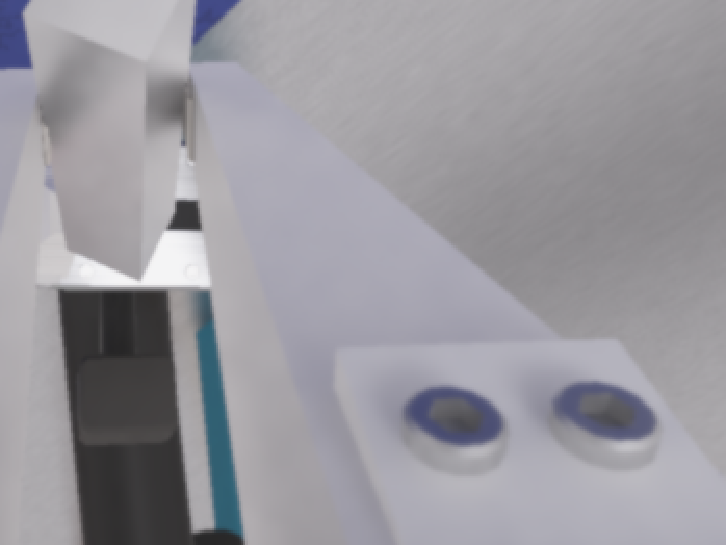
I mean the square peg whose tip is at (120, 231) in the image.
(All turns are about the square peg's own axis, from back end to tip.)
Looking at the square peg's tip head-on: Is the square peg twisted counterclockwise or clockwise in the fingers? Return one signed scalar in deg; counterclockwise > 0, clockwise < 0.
26.6
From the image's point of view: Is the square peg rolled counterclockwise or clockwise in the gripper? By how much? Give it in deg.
clockwise, 26.6°
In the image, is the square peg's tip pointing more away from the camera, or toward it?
away
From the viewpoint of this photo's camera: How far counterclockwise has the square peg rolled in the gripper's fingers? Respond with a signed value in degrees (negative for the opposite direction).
-26.6
